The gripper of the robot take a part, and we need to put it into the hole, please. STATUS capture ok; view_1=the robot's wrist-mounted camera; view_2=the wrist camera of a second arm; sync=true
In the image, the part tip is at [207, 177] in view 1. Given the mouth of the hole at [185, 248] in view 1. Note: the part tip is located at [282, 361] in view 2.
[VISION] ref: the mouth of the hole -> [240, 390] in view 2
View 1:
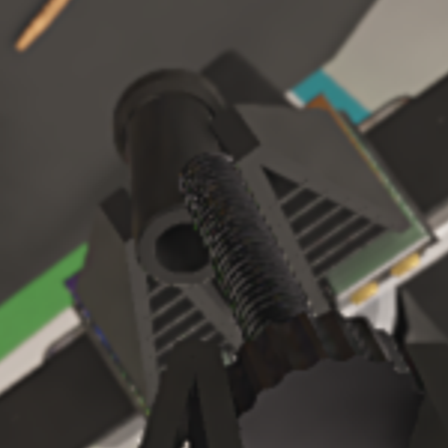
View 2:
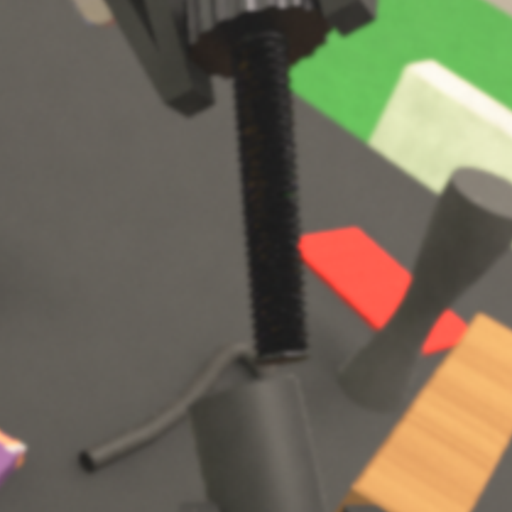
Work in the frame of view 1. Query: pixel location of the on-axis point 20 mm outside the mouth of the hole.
[203, 375]
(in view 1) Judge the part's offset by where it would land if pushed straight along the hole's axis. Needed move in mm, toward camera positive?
-10.0 mm
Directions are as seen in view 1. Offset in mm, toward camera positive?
10.0 mm
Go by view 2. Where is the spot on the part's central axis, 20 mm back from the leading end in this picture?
[267, 161]
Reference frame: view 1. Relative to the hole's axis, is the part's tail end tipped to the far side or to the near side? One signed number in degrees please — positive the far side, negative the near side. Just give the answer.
-1
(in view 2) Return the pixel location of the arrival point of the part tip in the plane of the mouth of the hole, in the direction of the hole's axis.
[288, 389]
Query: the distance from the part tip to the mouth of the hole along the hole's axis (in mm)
2.9
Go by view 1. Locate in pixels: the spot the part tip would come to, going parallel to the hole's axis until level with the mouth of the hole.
[204, 161]
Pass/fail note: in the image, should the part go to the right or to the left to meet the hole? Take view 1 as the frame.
To the left
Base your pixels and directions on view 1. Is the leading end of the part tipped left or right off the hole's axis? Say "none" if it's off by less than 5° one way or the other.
Left
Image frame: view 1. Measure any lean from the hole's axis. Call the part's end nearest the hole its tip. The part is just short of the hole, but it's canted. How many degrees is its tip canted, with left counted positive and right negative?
+8°
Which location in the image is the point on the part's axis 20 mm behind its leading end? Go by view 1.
[264, 298]
